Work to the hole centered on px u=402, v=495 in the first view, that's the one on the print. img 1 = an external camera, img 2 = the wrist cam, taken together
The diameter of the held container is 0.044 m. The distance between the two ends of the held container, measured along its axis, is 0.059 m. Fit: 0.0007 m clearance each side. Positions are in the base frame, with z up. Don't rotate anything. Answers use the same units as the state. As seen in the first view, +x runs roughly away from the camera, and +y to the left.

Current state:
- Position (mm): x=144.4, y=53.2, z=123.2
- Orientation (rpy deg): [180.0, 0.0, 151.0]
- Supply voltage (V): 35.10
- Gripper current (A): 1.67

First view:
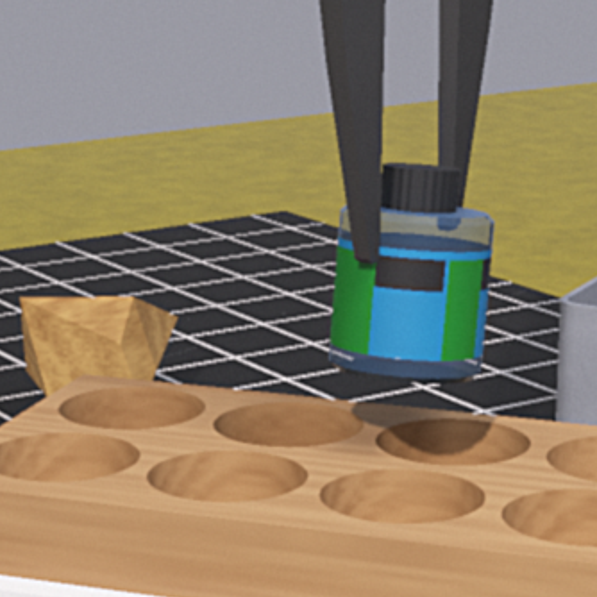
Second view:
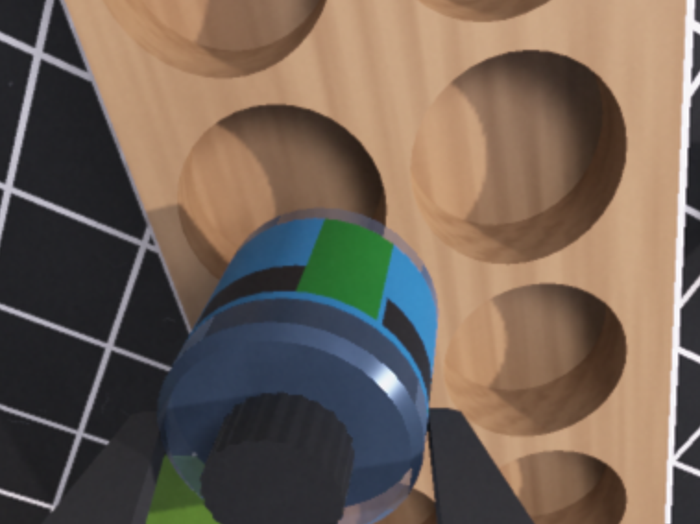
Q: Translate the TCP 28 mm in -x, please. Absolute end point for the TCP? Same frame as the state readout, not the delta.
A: x=116.4, y=53.2, z=123.2
